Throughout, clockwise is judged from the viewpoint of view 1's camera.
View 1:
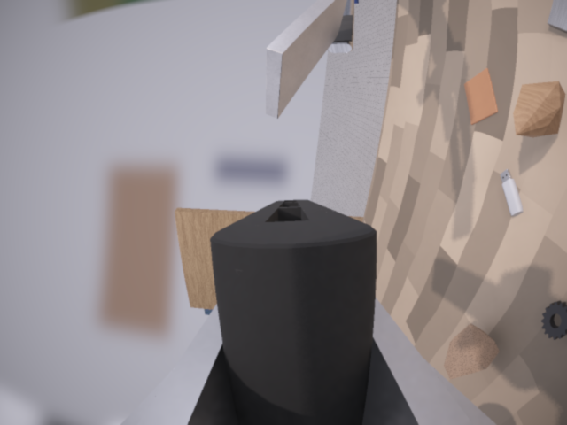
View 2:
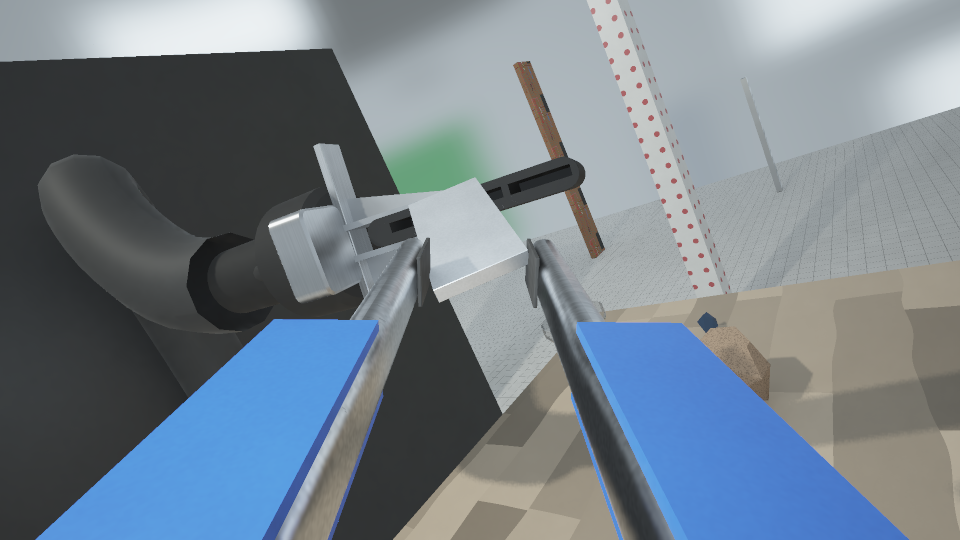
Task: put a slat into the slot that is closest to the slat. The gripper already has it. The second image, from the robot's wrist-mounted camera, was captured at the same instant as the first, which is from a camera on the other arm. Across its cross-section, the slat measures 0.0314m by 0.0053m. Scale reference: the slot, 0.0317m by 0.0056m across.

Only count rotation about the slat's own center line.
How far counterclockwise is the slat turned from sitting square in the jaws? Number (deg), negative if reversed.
-19.1
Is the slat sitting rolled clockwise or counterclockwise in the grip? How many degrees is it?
clockwise, 19.1 degrees
